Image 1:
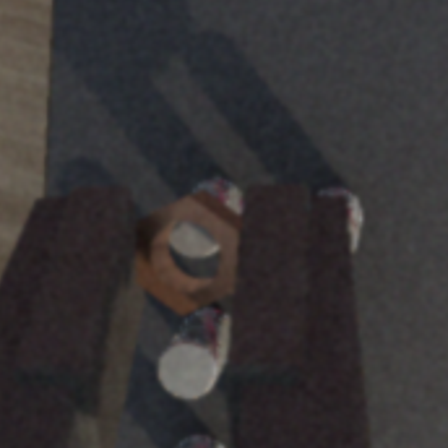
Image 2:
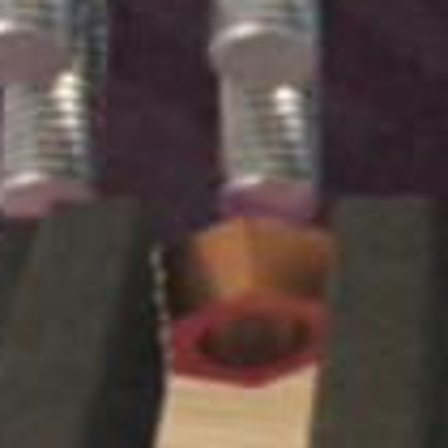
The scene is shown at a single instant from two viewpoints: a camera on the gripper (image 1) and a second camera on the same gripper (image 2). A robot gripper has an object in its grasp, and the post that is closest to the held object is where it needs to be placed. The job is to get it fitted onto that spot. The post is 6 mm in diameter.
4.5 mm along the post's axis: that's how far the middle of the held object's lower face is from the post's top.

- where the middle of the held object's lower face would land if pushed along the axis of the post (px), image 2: (245,198)
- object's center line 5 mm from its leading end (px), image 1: (185,256)
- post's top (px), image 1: (195,228)
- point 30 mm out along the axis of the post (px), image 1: (132,295)
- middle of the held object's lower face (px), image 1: (201,245)
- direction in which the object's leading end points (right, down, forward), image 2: [-0.18, -0.82, 0.54]
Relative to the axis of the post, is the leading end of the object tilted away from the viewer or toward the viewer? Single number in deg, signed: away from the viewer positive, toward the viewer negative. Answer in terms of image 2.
1
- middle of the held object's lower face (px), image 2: (244,264)
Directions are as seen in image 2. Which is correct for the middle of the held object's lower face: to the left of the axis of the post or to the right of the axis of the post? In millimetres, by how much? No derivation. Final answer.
left, 1.4 mm
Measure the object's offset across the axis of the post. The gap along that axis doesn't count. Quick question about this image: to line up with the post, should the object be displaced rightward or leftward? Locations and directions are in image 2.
It should be displaced rightward.
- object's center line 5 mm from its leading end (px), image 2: (254,339)
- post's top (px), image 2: (268,205)
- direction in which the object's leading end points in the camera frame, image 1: [0.17, -0.14, 0.97]
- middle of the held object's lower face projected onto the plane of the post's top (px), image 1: (208,237)
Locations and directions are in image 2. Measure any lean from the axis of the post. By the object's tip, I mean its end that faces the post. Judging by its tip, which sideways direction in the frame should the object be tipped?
Right
